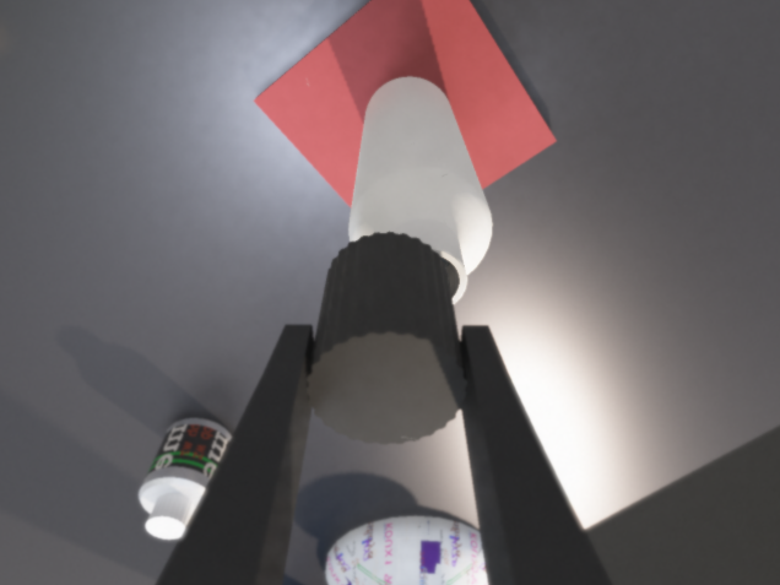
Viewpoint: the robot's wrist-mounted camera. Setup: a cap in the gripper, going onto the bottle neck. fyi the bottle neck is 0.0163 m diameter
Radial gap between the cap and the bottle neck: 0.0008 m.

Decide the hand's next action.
Move the cap 7 mm right. Then push it straight on.
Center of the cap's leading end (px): (387, 283)
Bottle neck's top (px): (425, 282)
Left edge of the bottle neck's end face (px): (384, 284)
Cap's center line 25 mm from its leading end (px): (387, 383)
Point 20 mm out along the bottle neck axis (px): (433, 356)
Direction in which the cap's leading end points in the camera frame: [-0.02, -0.50, 0.86]
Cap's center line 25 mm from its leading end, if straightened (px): (387, 383)
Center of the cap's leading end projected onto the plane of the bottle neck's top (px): (387, 282)
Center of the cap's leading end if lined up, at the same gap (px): (425, 284)
